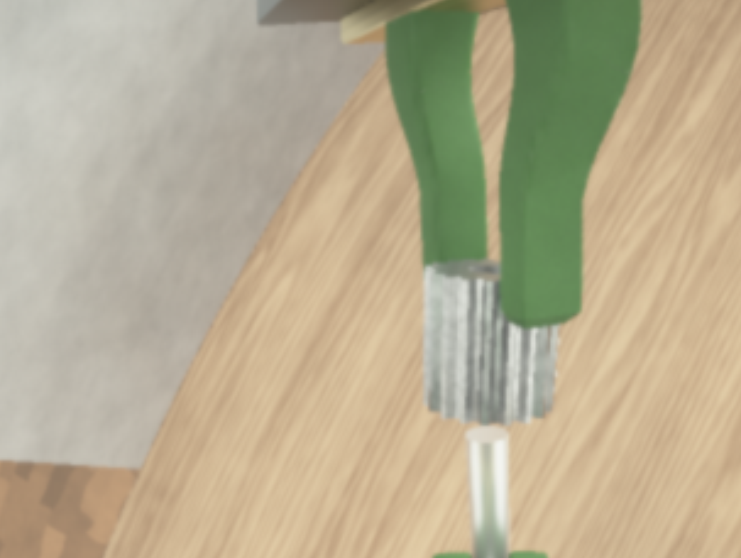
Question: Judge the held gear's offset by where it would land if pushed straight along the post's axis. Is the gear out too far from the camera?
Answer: No

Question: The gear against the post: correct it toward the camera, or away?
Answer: away

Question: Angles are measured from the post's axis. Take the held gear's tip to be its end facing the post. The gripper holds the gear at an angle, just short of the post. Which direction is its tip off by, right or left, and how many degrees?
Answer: Left, 4 degrees

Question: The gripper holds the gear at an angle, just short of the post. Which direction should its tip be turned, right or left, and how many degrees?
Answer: Right, 4 degrees

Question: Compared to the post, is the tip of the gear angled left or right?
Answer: Left.
